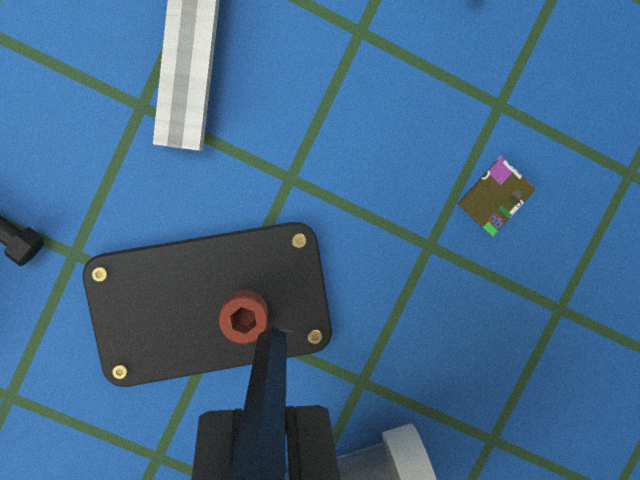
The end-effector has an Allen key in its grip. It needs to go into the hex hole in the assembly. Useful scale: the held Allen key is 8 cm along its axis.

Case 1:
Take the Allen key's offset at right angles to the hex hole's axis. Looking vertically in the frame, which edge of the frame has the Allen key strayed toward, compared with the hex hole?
The top edge

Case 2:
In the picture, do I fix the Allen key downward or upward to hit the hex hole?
Fix it downward in the picture.

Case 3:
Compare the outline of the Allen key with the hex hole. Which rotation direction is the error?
Clockwise

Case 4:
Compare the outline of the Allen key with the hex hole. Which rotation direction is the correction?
Counterclockwise

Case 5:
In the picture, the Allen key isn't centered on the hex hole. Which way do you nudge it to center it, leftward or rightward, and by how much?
Leftward, 8 mm

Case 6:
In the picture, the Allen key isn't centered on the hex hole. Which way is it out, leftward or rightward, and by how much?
Rightward, 8 mm

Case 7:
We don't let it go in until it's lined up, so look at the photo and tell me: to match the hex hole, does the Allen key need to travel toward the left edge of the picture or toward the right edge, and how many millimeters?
Toward the left edge, 8 mm

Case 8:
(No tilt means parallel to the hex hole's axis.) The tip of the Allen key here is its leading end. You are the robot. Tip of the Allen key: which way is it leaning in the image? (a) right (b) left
a

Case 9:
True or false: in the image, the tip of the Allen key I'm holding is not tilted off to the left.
True
